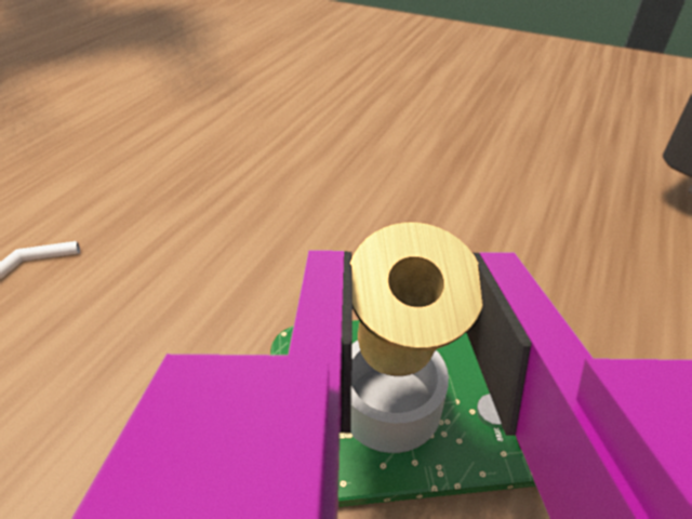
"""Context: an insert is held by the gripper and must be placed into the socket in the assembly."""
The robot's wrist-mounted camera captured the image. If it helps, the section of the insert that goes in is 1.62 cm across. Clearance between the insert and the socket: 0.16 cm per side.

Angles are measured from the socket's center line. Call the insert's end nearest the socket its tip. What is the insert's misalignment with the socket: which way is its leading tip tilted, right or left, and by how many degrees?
Left, 4 degrees
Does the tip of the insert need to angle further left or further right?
Further right
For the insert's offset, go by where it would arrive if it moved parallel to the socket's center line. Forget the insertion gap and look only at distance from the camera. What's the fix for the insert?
Move it toward the camera.
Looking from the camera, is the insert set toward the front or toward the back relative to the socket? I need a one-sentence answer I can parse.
It is set toward the back.
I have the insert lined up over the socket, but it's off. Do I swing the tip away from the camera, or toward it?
Toward the camera.
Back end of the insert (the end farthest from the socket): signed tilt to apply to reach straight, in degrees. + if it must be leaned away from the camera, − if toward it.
20°
